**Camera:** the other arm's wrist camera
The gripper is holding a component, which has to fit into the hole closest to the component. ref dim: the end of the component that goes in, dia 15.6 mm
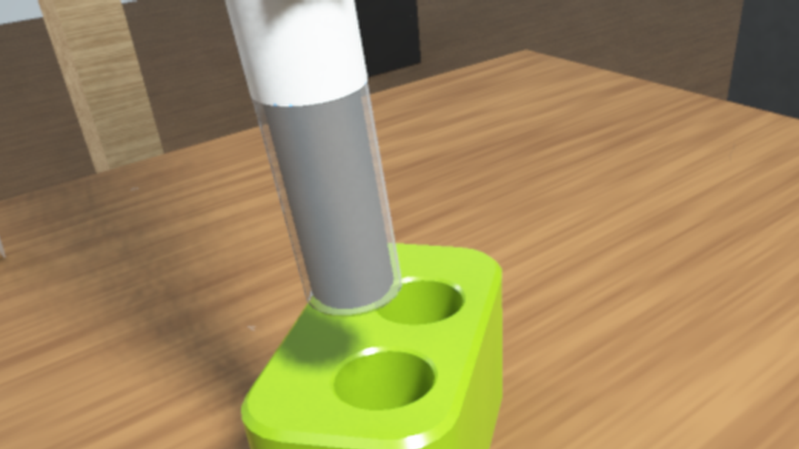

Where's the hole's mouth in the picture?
(384, 376)

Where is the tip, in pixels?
(355, 293)

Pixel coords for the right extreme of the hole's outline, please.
(434, 370)

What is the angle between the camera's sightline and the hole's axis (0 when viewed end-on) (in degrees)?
54 degrees

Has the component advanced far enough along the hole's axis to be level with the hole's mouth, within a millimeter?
no

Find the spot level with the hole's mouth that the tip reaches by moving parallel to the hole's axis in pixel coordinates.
(367, 383)

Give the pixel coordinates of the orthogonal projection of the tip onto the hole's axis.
(372, 286)

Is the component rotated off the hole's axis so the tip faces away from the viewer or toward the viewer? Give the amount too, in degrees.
0 degrees

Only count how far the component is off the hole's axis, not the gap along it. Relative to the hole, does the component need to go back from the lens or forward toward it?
Back from the lens, 1.4 mm.

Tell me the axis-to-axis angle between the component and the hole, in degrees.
4 degrees
